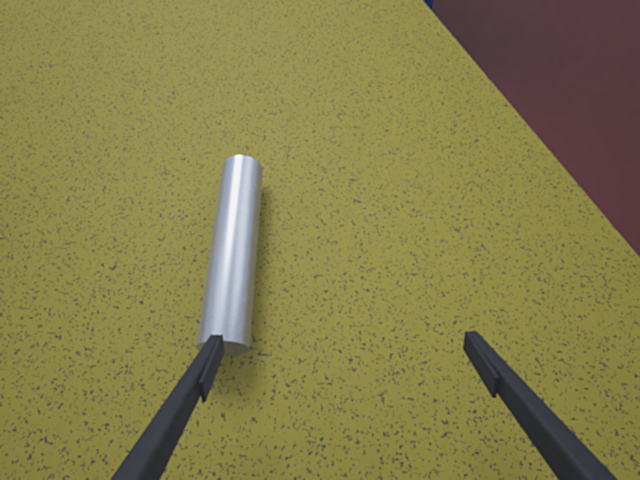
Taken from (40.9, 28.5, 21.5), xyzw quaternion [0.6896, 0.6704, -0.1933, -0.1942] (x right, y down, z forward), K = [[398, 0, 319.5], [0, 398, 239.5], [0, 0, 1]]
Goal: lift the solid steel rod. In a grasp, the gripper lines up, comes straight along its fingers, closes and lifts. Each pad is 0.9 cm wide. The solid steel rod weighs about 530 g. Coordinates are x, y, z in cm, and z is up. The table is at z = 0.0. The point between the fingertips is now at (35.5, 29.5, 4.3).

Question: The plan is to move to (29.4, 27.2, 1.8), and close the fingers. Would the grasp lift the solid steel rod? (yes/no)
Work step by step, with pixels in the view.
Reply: Open fingertips: (202, 251) and (386, 249)
Their height above the table: 1.8 cm
Way in: clear.
The fingers overlap it by 1.8 cm from their tips.
Width at the pads: 2.6 cm
Once gripped, the pads press on it about 10° from head-on.
Weight: about 530 g
Center of mass: (234, 246)
The pads can hold that.
Answer: yes

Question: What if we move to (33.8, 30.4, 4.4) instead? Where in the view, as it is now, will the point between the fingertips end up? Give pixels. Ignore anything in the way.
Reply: (361, 302)

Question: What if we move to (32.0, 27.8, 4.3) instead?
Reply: (304, 271)

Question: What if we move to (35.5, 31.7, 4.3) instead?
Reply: (394, 340)

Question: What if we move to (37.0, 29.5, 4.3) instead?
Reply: (345, 375)

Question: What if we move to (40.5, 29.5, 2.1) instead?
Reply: (348, 476)

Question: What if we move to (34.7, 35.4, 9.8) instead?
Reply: (526, 261)
